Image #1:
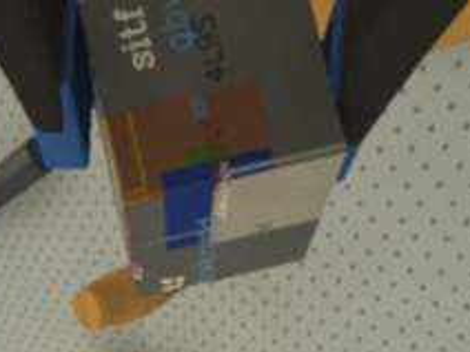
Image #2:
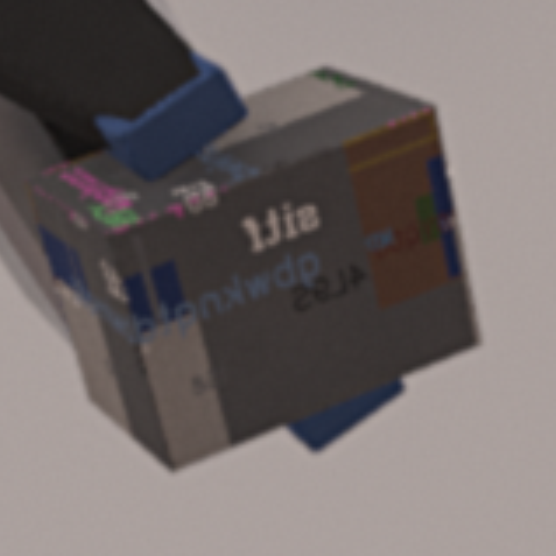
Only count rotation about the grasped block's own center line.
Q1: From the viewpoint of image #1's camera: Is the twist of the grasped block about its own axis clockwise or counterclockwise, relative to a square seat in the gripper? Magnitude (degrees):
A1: Counterclockwise, 16 deg

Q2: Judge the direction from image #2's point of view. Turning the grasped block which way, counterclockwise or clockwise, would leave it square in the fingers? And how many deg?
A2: Counterclockwise, 16 deg

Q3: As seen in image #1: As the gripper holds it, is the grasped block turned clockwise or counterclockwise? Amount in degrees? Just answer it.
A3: Counterclockwise, 16 deg
